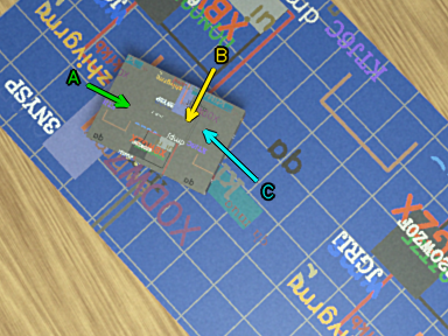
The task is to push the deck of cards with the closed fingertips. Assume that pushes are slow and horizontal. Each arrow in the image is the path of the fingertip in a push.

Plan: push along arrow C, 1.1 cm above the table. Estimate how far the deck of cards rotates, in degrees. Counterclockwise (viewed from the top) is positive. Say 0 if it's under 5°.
14
